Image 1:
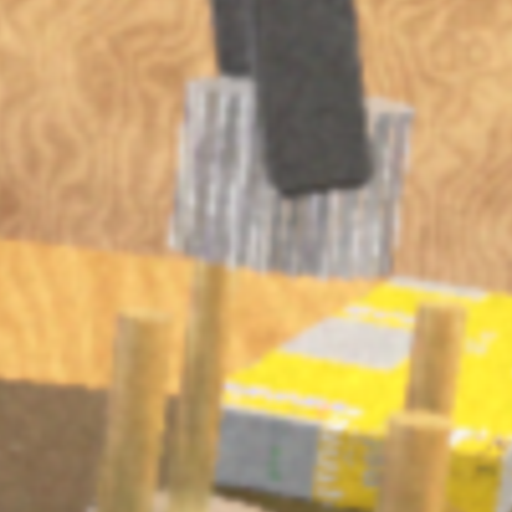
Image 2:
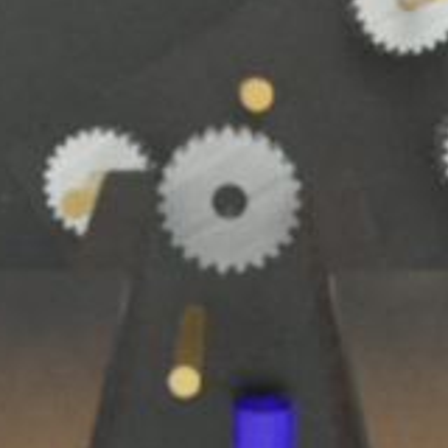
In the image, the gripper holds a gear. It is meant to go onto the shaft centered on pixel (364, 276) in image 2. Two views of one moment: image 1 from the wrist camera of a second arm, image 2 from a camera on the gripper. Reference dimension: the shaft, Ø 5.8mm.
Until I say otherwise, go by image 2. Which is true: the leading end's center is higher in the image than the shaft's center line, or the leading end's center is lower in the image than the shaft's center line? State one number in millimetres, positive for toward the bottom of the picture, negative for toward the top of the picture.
-17.1
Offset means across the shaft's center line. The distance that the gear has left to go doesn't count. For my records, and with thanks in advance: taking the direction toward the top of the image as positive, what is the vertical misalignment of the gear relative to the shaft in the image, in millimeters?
+17.1 mm
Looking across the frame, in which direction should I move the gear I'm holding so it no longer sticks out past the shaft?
To the right.
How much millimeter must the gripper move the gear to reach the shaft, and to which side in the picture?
26.1 mm to the right
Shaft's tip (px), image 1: (146, 313)
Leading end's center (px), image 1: (281, 257)
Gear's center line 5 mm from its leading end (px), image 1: (286, 212)
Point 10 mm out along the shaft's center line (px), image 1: (157, 214)
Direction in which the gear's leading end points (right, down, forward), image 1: [-0.13, 0.96, 0.24]
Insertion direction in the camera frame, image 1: [-0.13, 0.96, 0.24]
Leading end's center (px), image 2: (229, 189)
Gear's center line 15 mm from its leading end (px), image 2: (229, 199)
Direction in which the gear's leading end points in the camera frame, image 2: [0.00, -0.11, 0.99]
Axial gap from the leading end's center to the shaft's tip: 2.6 mm
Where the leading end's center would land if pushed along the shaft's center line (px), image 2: (229, 188)
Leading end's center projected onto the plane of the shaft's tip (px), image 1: (278, 279)
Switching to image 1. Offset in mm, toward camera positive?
-28.2 mm
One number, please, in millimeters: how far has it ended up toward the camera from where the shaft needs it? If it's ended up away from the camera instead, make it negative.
-28.2 mm
